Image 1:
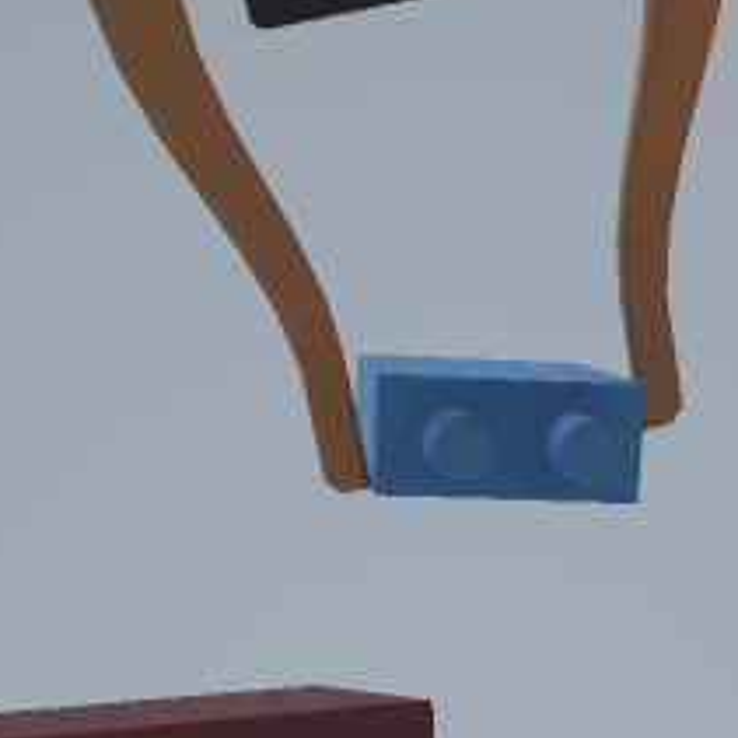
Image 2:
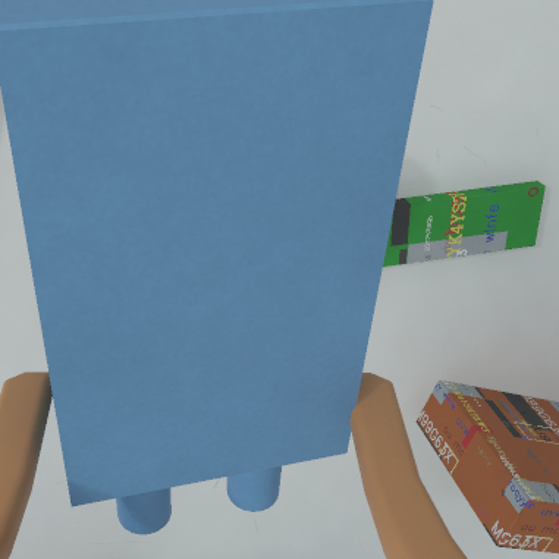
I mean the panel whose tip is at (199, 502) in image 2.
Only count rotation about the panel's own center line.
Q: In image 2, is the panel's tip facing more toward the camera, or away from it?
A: away

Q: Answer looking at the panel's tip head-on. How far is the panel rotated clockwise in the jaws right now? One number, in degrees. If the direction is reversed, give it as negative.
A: 14

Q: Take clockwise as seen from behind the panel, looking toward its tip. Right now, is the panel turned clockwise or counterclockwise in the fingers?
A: counterclockwise
